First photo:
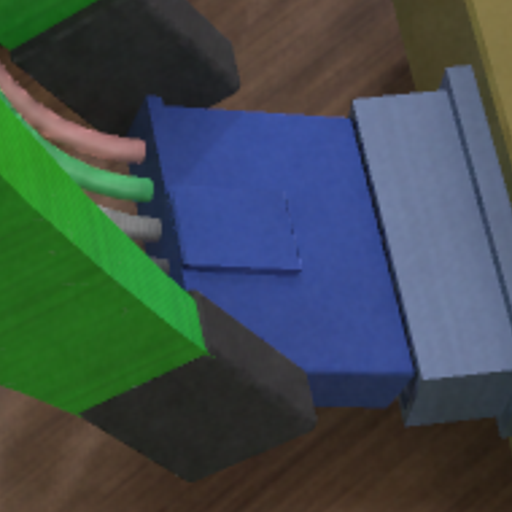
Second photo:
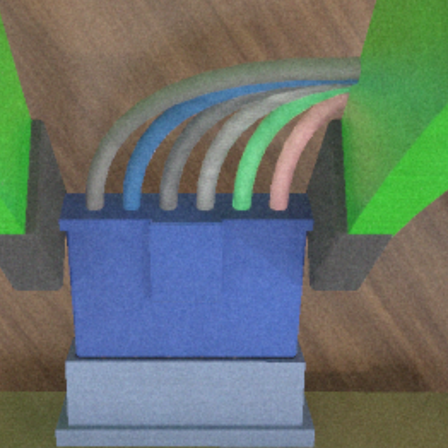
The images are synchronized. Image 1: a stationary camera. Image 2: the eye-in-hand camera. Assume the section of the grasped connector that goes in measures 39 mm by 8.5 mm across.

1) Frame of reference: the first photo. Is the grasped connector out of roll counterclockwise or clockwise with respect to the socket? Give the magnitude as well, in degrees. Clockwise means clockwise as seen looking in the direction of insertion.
0°
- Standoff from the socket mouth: 1 mm
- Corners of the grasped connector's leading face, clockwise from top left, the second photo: (80, 328), (291, 328), (296, 357), (76, 357)
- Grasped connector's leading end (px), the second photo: (186, 343)
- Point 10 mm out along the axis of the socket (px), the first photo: (300, 269)
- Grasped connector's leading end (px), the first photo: (369, 260)
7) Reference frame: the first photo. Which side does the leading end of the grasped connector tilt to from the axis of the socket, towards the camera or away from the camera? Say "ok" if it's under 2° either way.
Away
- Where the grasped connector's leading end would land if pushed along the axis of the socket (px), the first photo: (378, 259)
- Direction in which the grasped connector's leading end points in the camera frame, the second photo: [0.00, 0.83, 0.55]
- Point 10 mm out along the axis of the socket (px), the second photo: (185, 297)
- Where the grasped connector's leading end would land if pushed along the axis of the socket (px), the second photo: (186, 348)
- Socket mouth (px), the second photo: (185, 348)
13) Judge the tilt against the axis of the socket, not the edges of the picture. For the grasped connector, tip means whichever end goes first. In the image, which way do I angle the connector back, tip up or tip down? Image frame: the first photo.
Tip up
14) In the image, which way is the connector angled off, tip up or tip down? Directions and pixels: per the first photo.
Tip down
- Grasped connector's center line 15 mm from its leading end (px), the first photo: (260, 255)
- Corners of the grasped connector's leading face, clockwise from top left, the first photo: (351, 115), (416, 374), (387, 410), (325, 155)
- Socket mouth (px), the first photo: (378, 261)
